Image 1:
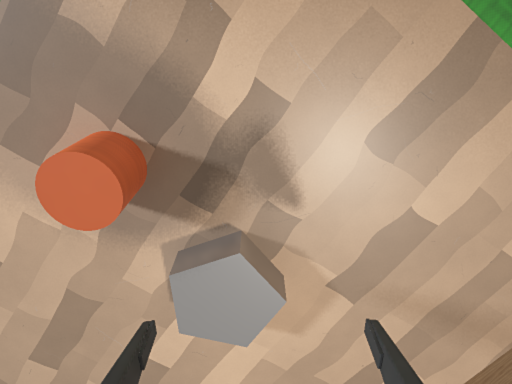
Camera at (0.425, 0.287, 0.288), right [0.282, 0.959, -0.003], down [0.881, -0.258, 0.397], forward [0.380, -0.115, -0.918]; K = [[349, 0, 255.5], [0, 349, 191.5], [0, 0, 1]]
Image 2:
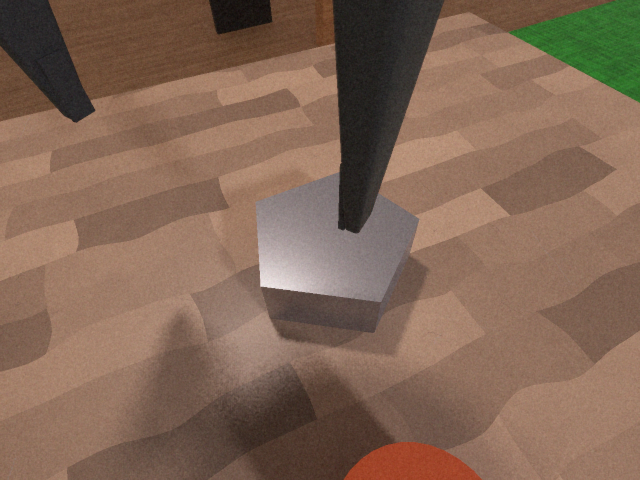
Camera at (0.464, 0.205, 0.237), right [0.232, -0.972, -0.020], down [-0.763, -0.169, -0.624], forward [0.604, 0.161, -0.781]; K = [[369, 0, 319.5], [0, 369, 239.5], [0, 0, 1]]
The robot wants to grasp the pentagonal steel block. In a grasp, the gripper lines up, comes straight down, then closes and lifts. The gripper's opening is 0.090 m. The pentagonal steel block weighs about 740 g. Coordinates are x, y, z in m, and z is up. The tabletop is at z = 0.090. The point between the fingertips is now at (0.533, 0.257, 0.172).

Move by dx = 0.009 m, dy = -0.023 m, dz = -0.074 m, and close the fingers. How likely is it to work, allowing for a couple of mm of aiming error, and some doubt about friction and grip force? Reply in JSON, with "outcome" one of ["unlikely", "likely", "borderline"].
{"outcome": "borderline"}

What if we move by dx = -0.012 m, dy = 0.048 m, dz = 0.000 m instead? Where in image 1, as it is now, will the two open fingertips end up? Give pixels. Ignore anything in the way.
(255, 278) and (479, 276)

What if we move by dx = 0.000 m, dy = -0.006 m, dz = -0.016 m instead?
(154, 303) and (342, 301)
